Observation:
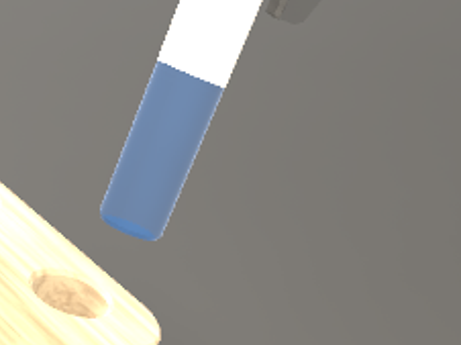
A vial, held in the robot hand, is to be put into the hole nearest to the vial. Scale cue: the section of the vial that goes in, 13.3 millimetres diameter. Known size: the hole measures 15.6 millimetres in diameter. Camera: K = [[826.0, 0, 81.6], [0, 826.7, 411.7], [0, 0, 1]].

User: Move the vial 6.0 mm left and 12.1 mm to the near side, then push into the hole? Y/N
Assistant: No. Swing the vial's rear end 10° to the near side, pivoting on its leading end. Then make that move, and push it straight in.
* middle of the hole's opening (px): (71, 292)
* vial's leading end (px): (128, 227)
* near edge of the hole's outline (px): (64, 310)
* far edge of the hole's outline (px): (78, 275)
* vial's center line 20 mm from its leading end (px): (168, 128)
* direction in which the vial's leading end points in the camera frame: [-0.35, 0.84, 0.42]
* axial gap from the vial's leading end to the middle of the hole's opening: 11.5 mm
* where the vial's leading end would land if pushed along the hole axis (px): (109, 277)
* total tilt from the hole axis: 10°
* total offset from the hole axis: 13.5 mm
